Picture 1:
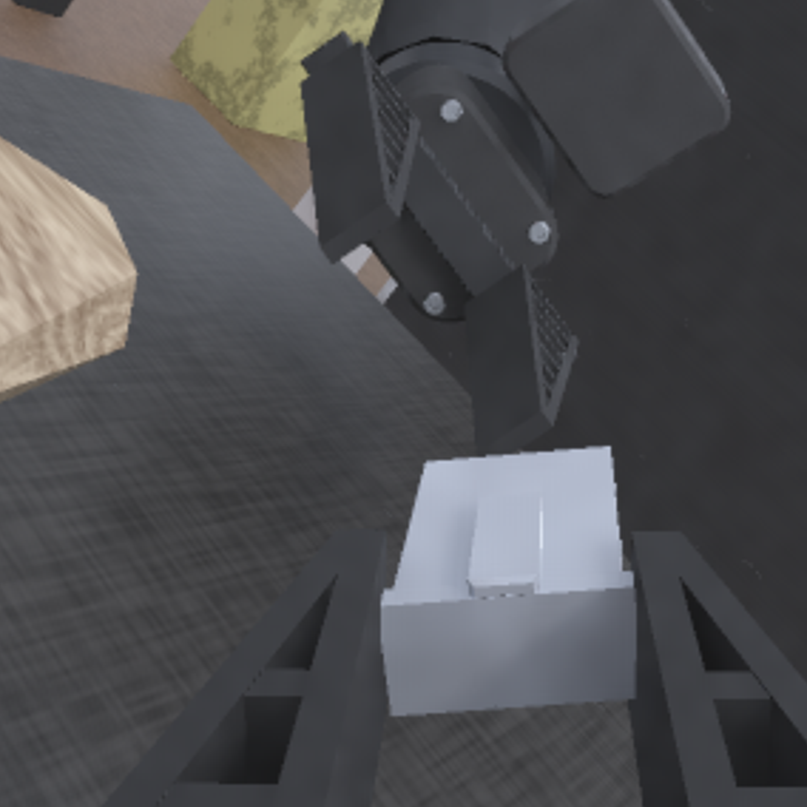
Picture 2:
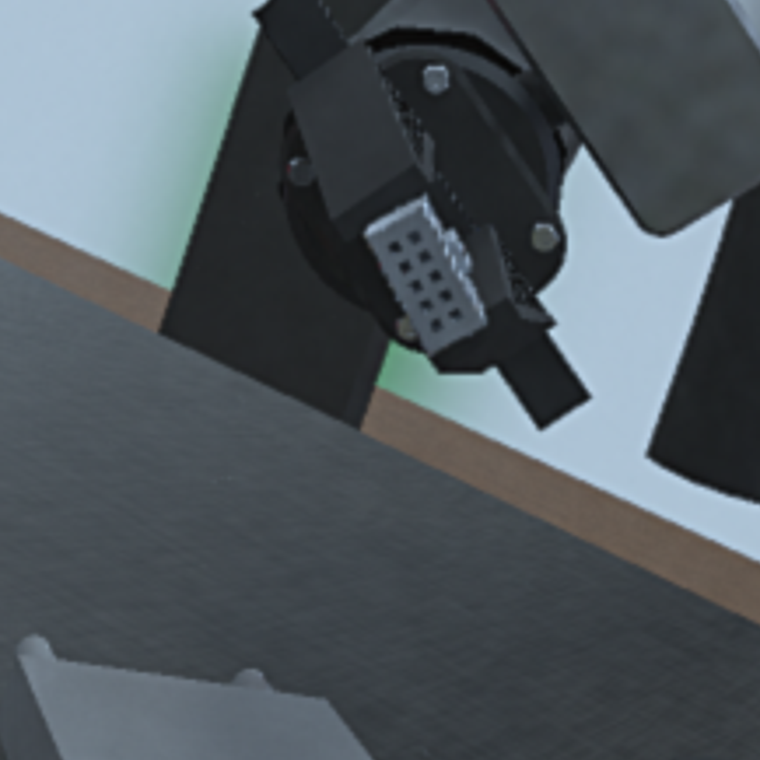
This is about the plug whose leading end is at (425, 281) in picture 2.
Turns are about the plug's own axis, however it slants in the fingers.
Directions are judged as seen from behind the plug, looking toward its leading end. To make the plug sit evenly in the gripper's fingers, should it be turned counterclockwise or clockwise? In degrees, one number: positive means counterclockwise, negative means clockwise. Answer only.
-7
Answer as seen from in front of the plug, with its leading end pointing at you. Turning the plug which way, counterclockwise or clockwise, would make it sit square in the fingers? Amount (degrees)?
7° counterclockwise
